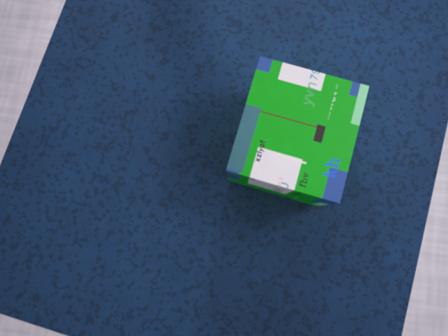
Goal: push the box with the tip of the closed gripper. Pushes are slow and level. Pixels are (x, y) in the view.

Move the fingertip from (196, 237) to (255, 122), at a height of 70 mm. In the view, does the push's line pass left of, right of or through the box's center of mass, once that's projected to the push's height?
Left of it

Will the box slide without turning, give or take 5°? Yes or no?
No
